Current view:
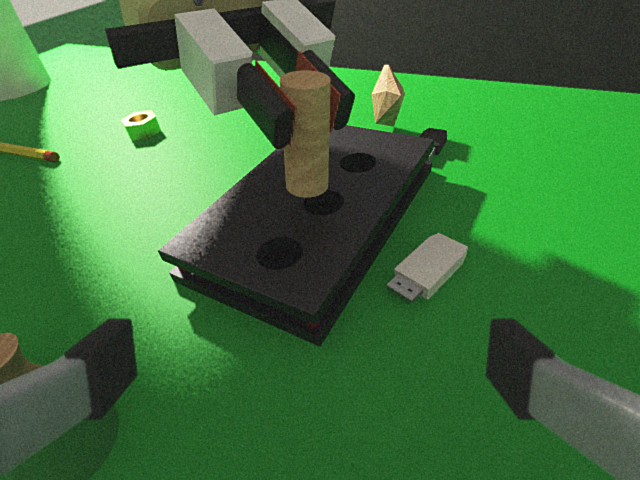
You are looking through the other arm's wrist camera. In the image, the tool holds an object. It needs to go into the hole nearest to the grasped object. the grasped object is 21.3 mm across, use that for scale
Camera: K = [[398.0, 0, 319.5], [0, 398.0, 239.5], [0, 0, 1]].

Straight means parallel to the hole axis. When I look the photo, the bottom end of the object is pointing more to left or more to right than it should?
left
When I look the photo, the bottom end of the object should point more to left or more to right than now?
right
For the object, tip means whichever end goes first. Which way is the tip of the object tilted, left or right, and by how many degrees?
Left, 6 degrees
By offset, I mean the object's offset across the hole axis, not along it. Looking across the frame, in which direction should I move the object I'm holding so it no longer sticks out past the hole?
To the right.
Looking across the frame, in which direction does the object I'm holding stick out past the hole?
To the left.
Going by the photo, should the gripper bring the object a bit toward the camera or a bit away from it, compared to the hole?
A bit toward the camera, 1.7 mm.
